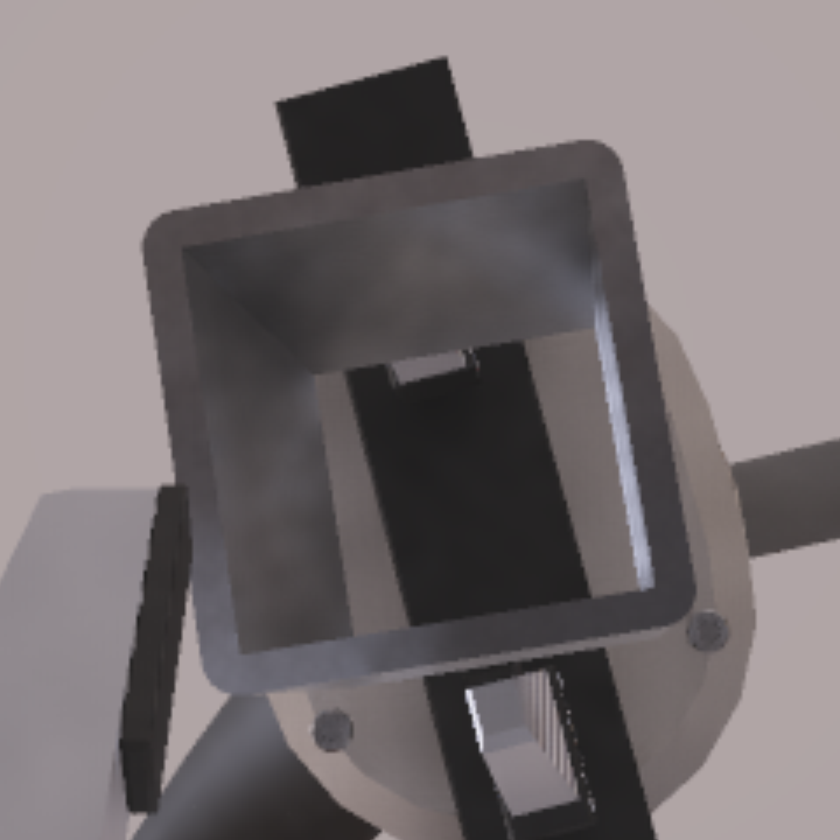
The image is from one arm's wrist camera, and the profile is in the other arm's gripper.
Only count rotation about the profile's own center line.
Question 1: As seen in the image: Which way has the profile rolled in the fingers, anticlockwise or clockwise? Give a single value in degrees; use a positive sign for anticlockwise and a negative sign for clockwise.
-6
